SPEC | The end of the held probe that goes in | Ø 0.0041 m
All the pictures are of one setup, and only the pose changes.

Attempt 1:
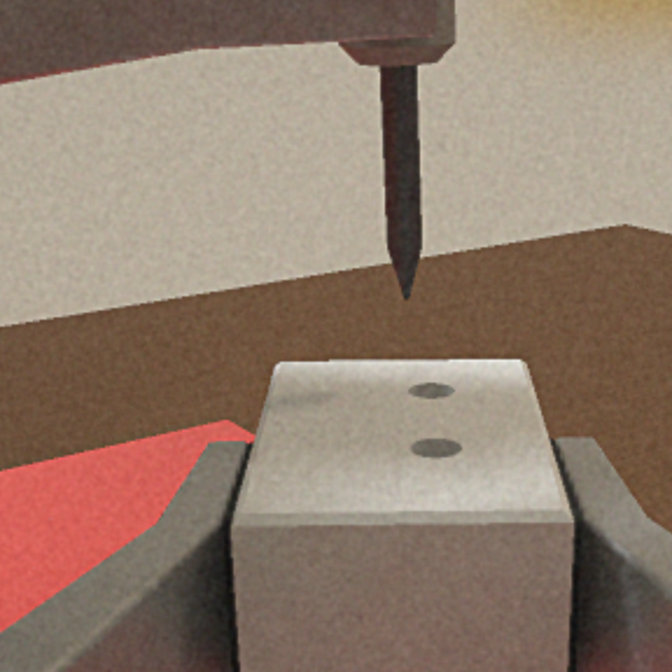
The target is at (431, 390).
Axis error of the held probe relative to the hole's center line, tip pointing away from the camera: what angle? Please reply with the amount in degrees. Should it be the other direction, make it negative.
-1
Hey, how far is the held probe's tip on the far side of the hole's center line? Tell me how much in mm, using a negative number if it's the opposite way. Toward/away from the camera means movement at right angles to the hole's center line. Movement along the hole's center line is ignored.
2
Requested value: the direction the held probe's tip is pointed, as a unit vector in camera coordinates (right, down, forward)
[0.03, 0.93, 0.36]
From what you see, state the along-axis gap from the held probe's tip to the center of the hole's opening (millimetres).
11

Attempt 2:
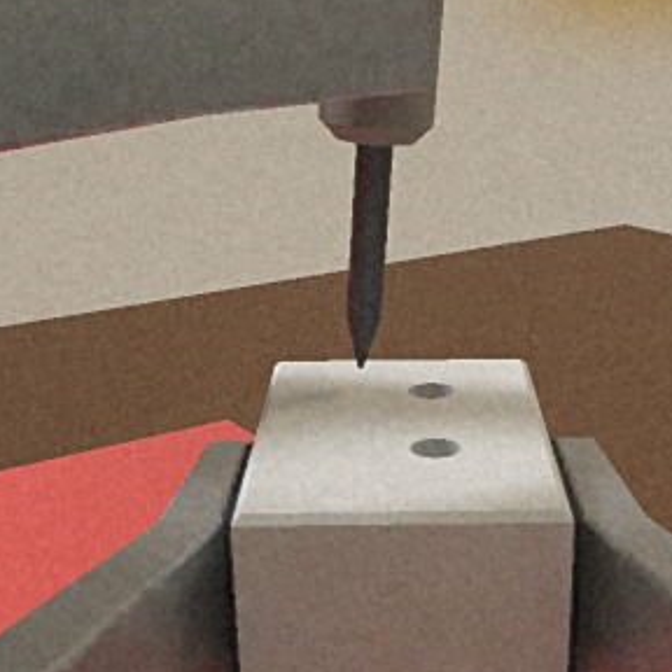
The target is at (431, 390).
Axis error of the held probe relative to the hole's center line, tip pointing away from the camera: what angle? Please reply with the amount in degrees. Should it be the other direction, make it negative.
-1
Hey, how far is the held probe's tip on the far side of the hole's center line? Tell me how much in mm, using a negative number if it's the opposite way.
1
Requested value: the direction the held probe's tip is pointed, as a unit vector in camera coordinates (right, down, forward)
[-0.08, 0.93, 0.36]
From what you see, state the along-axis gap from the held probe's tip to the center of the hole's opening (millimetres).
3

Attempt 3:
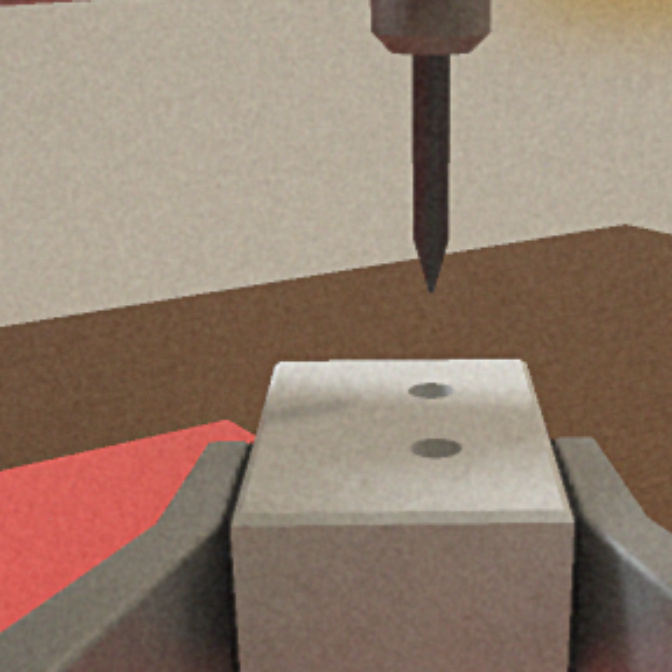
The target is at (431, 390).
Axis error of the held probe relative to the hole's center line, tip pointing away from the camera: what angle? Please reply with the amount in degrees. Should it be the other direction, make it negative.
0
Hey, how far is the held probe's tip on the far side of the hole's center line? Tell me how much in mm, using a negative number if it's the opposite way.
0
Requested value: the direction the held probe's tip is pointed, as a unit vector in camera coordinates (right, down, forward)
[0.00, 0.93, 0.38]
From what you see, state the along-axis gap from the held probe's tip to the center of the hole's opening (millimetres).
12

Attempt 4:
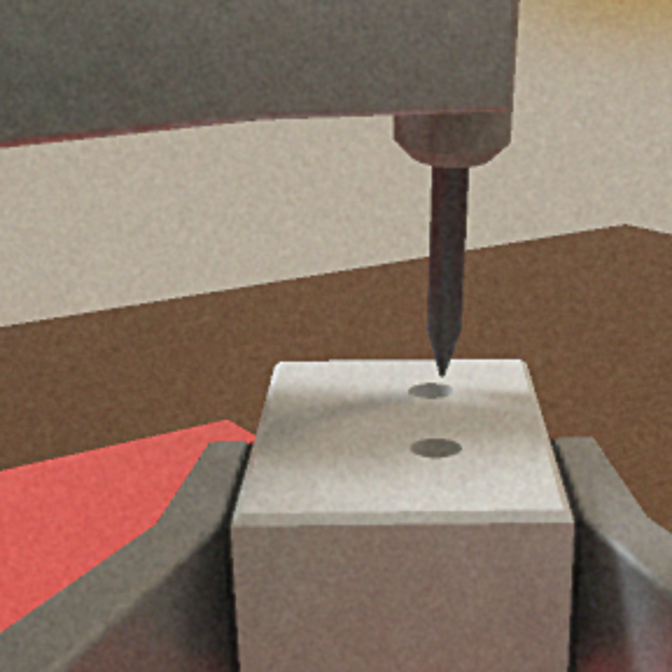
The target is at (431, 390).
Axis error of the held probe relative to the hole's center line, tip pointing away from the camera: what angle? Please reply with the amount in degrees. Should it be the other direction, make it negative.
7
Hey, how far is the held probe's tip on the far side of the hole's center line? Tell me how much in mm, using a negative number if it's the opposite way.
1
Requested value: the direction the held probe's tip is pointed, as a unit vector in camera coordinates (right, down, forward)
[-0.03, 0.88, 0.48]
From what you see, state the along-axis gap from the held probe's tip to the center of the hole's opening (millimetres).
1
